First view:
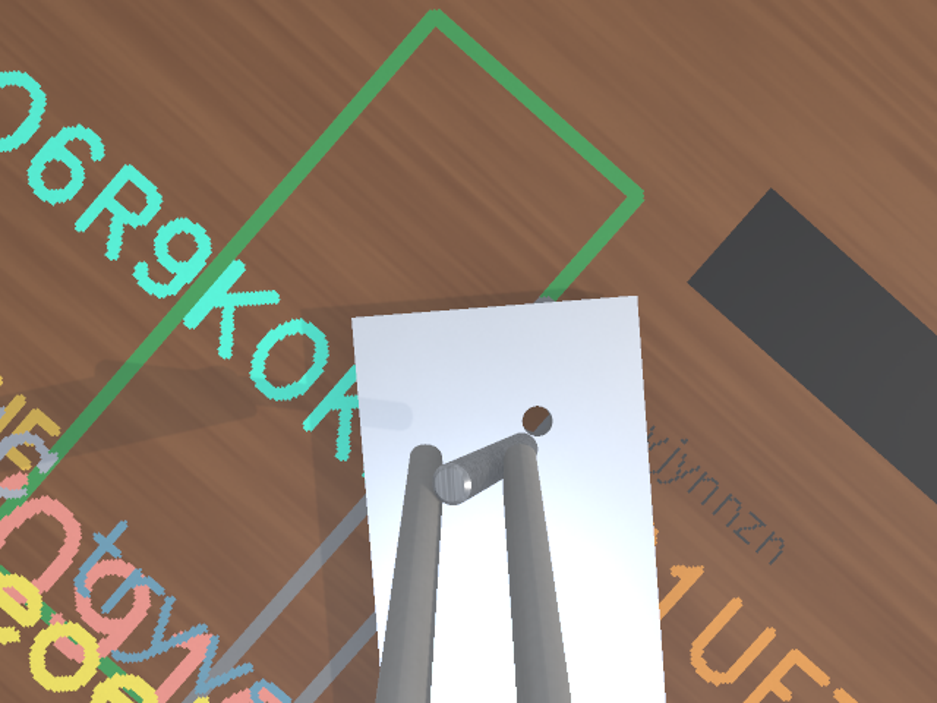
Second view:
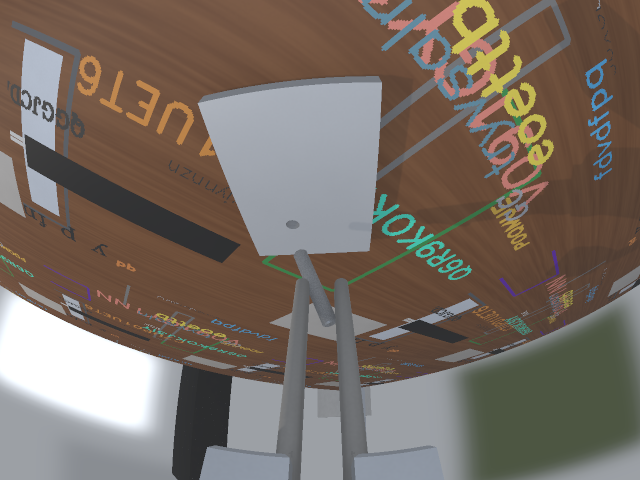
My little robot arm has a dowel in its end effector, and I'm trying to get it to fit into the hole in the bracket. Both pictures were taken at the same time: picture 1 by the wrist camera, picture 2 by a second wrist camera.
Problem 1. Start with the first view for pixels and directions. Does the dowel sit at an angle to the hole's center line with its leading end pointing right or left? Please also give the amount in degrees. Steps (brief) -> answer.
Leading end at [523, 448]
30 mm back along its center line: [452, 483]
If it were straight, that would be at [542, 490]
The difference has a component of 89.6 px left
At about 8.07 px/mm, that's 89.6 / 8.07 = 11.1 mm
Its rear end leans asin(11.1 / 30) = 22° that way, so its leading end points right
Answer: right, 22 degrees
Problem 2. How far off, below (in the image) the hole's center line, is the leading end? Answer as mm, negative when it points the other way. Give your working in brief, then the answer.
Leading end at [523, 448], hole at [537, 421]
Gap along the axis ≈ 16.2 mm
Pushed straight in, it lands at [517, 433]
Its miss has a component of 12.1 px down in the image
Scale that way ≈ 5.18 px/mm
Offset = 12.1 / 5.18 = 2.3 mm
Answer: 2.3
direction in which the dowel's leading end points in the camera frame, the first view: [0.38, -0.01, 0.93]
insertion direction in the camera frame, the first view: [0.01, -0.03, 1.00]
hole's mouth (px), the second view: [292, 224]
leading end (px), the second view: [299, 252]
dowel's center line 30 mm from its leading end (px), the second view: [329, 322]
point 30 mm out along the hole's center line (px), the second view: [287, 287]
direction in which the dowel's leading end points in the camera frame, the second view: [-0.37, -0.75, 0.55]
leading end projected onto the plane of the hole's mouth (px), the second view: [301, 221]
